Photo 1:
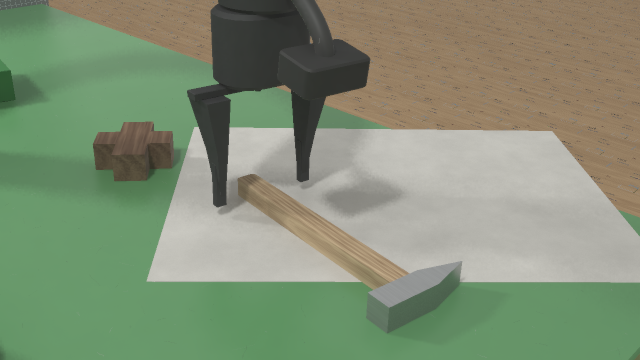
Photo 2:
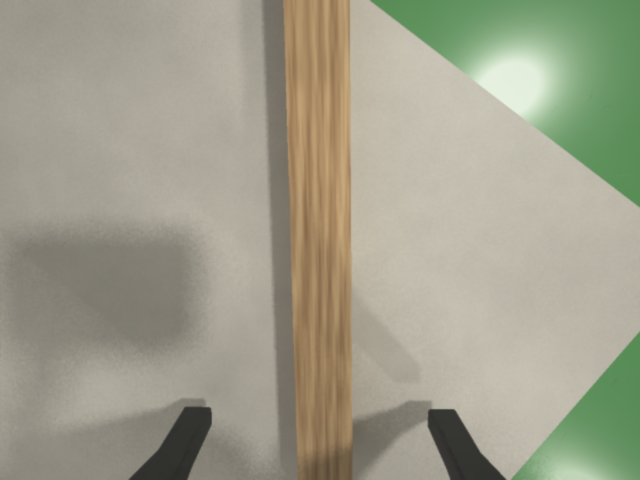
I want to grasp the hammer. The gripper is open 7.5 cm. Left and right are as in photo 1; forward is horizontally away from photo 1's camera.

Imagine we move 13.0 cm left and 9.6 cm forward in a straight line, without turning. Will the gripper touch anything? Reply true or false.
true
